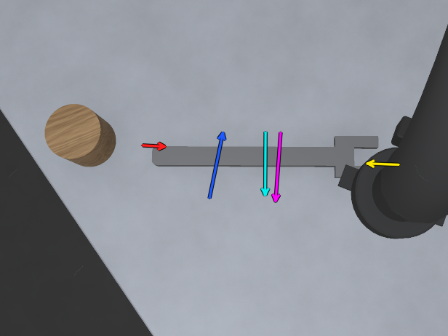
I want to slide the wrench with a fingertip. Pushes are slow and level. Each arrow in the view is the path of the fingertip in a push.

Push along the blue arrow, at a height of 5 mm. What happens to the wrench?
It slides, and turns clockwise by about 20° (seen from above).
